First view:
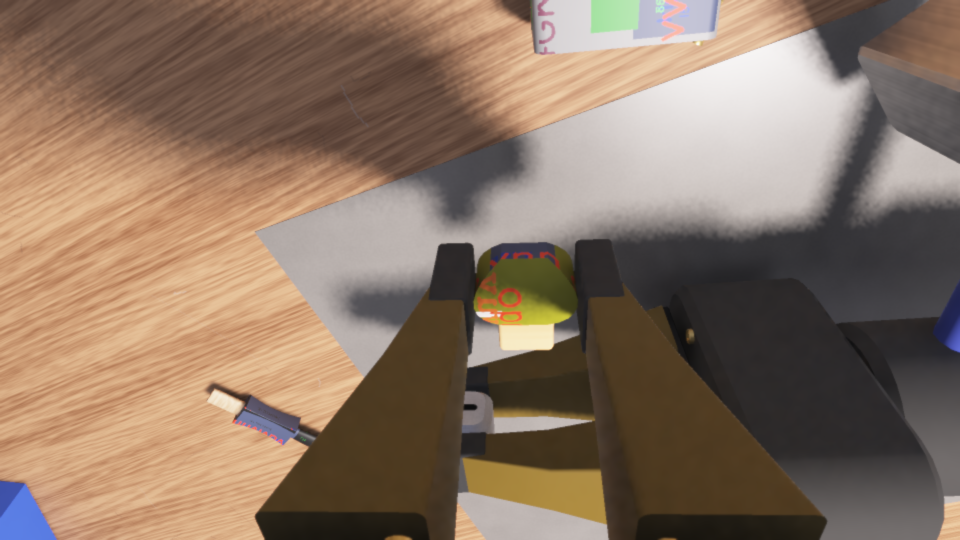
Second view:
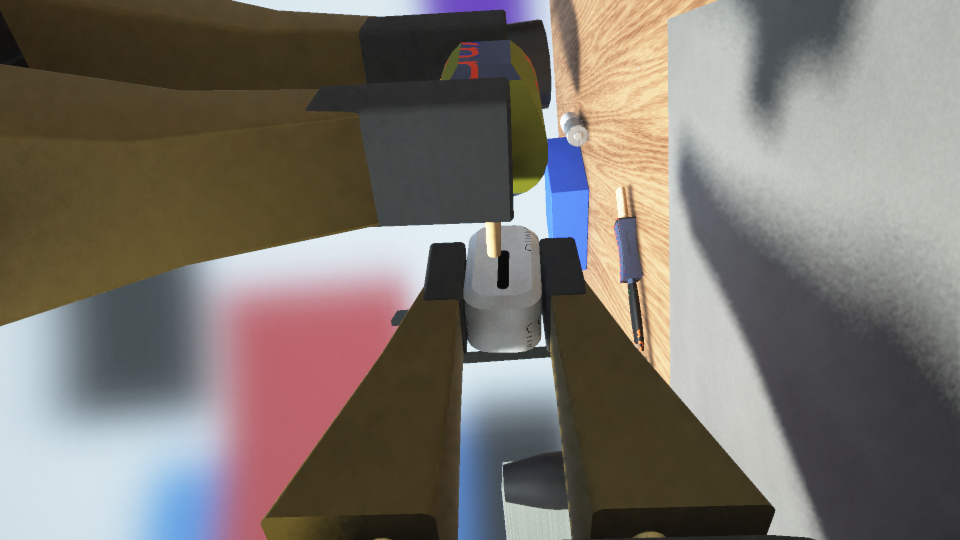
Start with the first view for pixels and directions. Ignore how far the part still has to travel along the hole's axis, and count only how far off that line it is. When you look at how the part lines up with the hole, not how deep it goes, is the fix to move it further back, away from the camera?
Yes

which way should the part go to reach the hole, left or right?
left
